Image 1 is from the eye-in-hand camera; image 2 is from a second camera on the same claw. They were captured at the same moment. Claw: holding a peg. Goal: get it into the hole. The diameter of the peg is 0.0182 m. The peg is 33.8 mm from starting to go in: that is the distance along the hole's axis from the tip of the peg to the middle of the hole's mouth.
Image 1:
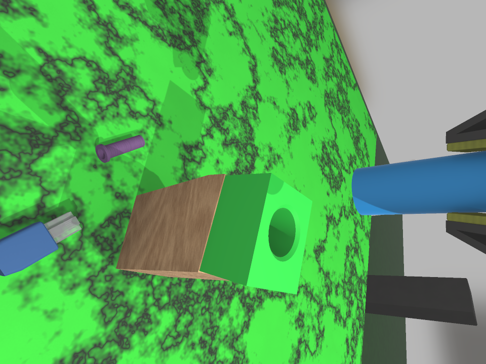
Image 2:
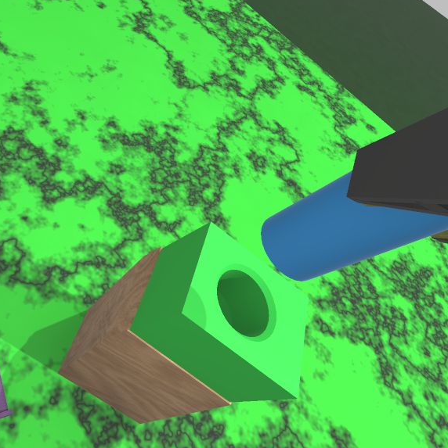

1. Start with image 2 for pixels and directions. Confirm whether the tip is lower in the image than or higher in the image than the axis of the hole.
Higher
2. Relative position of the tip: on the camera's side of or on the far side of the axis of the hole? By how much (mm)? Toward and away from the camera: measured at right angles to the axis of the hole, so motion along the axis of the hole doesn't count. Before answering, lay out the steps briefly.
Image 2: tip at (289, 247), hole at (247, 301)
Image 1: tip at (360, 191), hole at (285, 232)
Let g be the gap along the axis, d the offset away from image 2's camera, and s the offset downward in image 2
s ≈ -10.3 mm
In image 2 it looks 15.0 mm out along the axis: 0.76 g + 0.65 d + 0.03 s = 15.0
In image 1 it looks -19.1 mm across the axis (down is positive): 0.78 d + 0.62 s = -19.1
Solving: g = 34.1 mm, d = -16.3 mm
Answer: Camera's side, 16.3 mm
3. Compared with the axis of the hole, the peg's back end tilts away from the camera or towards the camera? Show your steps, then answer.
Tip at (289, 247)
20 mm back along its center line: (360, 214)
If it were straight, that would be at (365, 217)
The difference has a component of 3.3 px towards the camera
At about 2.26 px/mm, that's 3.3 / 2.26 = 1.5 mm
Its back end leans asin(1.5 / 20) = 4° that way, so its tip points away from the camera
Answer: Towards
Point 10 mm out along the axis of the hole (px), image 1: (304, 234)
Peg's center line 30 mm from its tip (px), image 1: (459, 183)
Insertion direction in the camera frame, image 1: [-0.73, 0.02, 0.68]
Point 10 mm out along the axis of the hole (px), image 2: (271, 293)
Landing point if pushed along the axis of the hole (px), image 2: (201, 282)
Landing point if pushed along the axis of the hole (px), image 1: (287, 191)
